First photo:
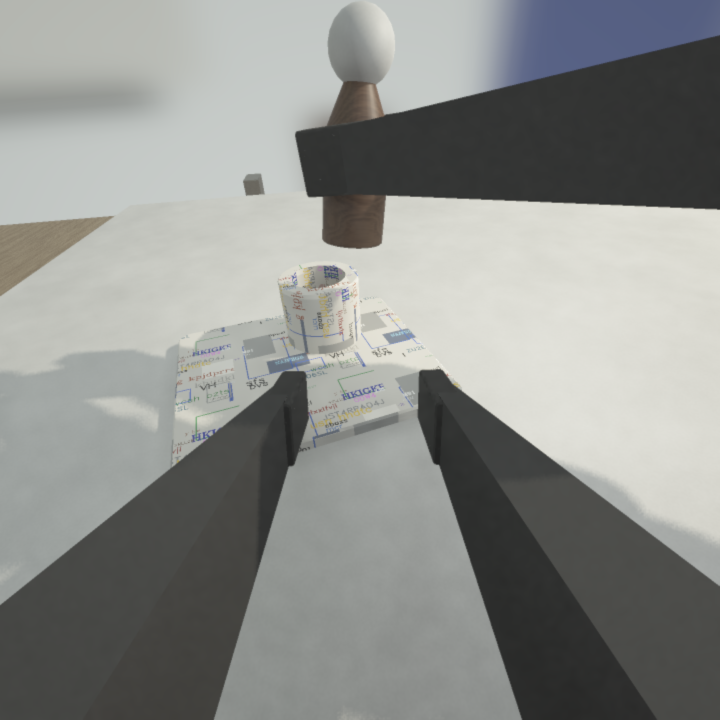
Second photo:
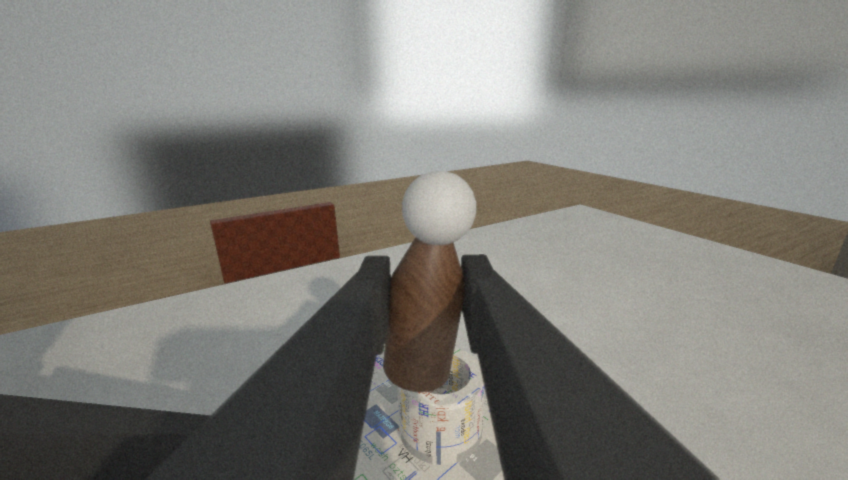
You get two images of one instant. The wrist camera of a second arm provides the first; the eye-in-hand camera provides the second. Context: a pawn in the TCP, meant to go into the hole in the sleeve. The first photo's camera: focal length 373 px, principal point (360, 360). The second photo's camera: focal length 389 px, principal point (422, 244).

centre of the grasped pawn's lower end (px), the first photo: (352, 241)
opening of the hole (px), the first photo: (317, 276)
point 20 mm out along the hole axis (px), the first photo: (312, 234)
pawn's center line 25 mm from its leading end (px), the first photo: (355, 172)
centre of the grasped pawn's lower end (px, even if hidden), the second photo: (416, 367)
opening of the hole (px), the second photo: (440, 372)
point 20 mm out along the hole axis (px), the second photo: (440, 333)
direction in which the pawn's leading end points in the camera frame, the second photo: [-0.11, 0.90, 0.42]
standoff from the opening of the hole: 22.0 mm
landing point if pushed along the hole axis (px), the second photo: (418, 414)
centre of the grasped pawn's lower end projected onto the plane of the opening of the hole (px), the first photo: (355, 290)
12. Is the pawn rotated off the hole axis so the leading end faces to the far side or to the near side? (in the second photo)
far side
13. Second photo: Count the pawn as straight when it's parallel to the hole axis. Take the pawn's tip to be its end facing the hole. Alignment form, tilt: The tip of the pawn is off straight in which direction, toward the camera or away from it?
The tip is off straight by 3.4° away from the camera.
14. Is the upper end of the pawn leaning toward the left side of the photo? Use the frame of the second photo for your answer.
No
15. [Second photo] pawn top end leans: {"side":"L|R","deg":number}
{"side":"R","deg":7.6}
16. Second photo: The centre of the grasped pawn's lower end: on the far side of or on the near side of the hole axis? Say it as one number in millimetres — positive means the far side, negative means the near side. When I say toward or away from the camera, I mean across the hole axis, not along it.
-23.5
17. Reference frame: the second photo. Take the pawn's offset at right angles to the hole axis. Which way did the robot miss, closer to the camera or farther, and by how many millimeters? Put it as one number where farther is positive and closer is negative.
-23.5 mm
